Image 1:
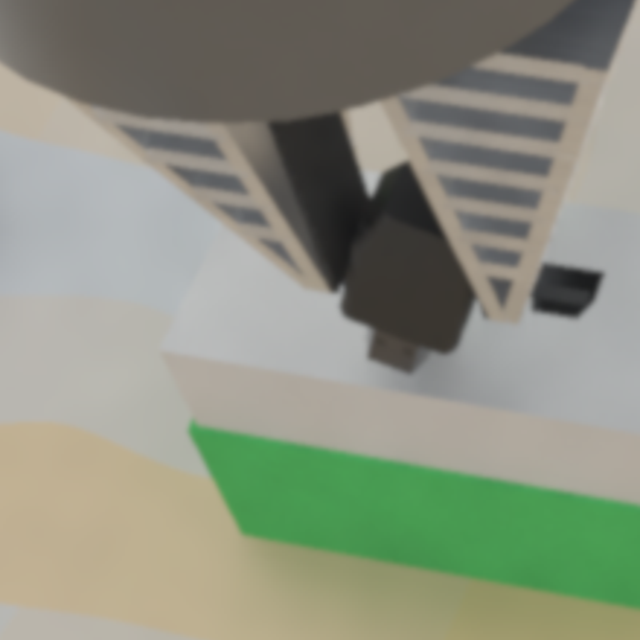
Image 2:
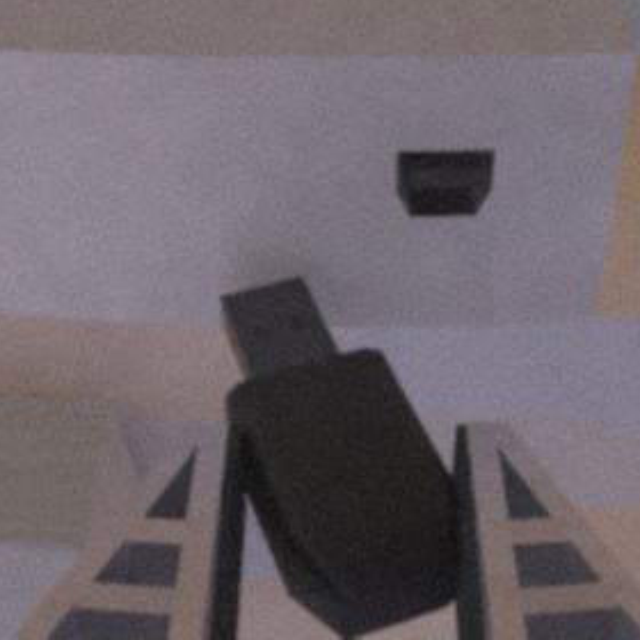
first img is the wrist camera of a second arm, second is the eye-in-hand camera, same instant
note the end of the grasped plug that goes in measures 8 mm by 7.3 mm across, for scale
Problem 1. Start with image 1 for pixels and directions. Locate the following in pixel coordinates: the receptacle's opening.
(564, 291)

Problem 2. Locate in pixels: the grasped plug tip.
(398, 343)

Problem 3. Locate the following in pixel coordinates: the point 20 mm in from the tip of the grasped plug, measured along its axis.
(420, 264)

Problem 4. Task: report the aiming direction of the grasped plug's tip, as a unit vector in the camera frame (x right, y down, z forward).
[-0.30, 0.40, 0.86]

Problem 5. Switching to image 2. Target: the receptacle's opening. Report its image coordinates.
(444, 184)

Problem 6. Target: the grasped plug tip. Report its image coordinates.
(261, 308)

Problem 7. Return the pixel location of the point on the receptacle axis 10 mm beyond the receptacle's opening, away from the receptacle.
(452, 260)

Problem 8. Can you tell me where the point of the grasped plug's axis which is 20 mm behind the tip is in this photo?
(336, 470)

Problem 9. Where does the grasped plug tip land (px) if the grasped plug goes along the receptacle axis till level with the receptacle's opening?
(262, 290)

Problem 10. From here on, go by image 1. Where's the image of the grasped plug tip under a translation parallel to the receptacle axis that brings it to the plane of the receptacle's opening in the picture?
(402, 355)

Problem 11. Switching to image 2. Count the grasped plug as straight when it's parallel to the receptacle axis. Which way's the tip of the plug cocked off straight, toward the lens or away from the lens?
Toward

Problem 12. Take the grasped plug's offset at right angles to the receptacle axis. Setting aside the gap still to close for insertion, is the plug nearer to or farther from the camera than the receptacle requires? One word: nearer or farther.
farther

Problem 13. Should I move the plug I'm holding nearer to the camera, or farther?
I should move it nearer.

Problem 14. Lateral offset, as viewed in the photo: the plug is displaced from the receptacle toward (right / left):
Left

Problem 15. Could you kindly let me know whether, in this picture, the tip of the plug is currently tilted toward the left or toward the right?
The tip is tilted toward the left.

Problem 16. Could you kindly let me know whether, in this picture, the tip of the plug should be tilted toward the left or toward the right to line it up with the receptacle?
The tip should be tilted toward the right.

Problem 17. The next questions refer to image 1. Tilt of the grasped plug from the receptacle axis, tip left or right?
left

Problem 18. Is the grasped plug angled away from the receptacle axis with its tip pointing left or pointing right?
left
